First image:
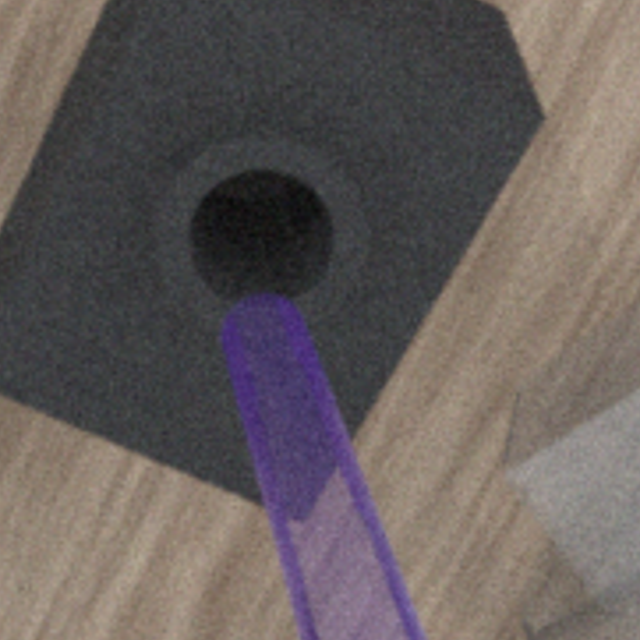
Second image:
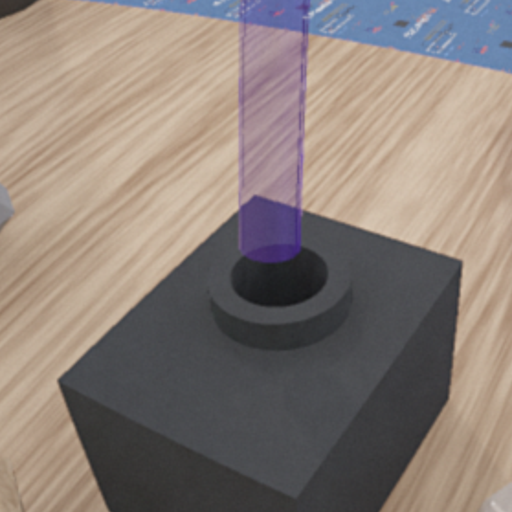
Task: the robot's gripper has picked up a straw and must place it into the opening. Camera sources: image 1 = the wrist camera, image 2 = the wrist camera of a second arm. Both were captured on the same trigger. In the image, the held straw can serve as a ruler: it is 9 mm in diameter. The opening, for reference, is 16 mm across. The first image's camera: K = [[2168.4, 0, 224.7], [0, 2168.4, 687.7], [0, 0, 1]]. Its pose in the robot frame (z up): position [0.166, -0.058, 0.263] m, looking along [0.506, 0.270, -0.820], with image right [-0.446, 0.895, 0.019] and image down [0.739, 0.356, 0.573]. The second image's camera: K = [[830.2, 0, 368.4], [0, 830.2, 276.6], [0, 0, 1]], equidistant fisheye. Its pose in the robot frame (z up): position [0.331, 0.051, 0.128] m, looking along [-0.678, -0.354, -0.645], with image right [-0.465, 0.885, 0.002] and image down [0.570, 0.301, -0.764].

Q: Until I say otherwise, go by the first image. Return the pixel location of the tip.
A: x=263, y=335
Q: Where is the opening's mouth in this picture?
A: x=261, y=239
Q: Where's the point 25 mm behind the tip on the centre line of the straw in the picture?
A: x=289, y=414
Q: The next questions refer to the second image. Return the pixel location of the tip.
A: x=269, y=246
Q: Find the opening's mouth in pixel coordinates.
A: x=279, y=274
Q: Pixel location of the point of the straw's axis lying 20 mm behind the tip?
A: x=271, y=119
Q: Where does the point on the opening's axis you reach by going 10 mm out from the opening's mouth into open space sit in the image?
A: x=274, y=224
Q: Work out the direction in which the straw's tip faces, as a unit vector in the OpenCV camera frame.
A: [-0.07, 0.85, 0.53]
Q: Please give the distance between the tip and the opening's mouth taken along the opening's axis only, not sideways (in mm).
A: 10.6
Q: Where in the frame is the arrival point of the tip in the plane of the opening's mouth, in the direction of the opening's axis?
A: x=274, y=300
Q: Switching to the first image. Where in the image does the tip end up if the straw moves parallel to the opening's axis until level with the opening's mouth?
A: x=260, y=293
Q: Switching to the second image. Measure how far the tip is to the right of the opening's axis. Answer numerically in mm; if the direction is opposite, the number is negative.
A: -1.0
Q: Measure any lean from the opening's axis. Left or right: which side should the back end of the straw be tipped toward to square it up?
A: Left
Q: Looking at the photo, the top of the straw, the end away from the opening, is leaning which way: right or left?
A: right
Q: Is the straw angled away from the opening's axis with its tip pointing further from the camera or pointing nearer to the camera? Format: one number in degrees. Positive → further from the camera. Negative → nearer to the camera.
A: -8
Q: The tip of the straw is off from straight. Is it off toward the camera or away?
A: toward
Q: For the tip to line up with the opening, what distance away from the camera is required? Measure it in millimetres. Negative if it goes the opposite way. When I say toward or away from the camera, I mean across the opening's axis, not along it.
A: 6.2
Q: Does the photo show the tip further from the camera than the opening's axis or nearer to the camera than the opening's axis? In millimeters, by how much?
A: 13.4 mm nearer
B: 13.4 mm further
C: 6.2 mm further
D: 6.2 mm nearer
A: D
